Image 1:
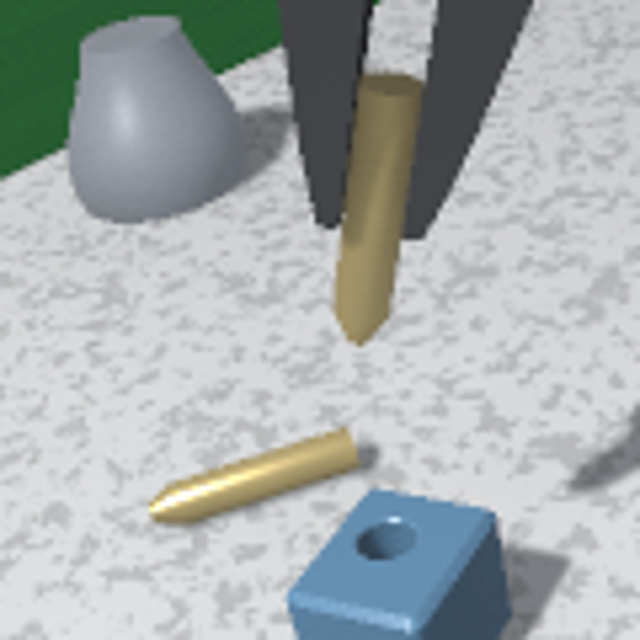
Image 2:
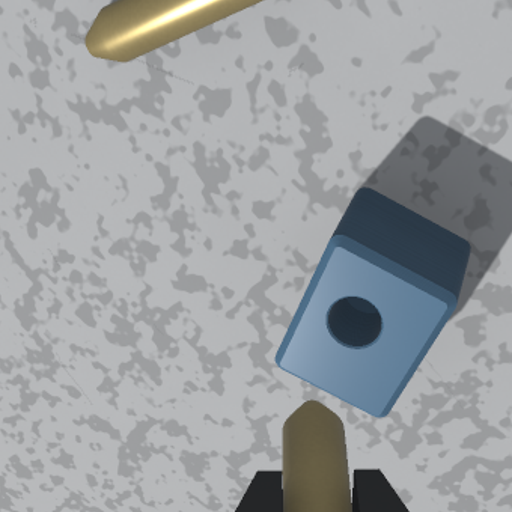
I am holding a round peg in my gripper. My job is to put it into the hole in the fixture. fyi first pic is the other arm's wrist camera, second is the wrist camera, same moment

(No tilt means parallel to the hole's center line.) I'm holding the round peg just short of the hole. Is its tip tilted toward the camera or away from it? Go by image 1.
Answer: Away from the camera.
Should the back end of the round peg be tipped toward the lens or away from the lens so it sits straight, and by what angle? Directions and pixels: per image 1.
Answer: Away from the lens, 4°
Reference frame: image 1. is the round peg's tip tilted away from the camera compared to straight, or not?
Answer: yes
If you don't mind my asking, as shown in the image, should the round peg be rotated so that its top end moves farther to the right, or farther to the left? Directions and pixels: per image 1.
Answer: Its top end should move 16° farther to the left.
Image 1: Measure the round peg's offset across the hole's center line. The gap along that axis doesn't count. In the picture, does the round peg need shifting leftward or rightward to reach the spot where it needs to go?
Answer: It needs shifting leftward.
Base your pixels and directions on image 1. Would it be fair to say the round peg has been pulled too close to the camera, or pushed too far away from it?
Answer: pushed
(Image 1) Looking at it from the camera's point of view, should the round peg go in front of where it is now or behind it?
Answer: front
